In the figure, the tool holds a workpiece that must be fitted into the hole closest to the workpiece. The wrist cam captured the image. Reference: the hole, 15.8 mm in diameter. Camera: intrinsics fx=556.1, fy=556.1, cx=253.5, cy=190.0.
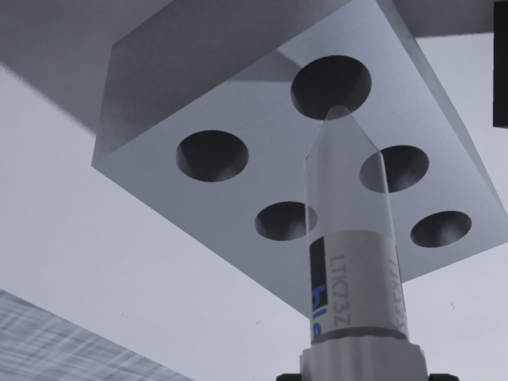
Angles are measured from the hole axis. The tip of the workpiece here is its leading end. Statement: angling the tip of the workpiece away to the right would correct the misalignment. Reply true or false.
false

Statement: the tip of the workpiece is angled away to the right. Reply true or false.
true

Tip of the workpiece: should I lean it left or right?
Left.

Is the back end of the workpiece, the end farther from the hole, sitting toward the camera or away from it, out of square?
Away from it

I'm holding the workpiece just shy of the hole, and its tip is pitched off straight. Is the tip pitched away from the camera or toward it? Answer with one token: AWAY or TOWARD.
TOWARD

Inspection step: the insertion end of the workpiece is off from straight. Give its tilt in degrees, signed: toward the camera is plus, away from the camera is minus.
6°
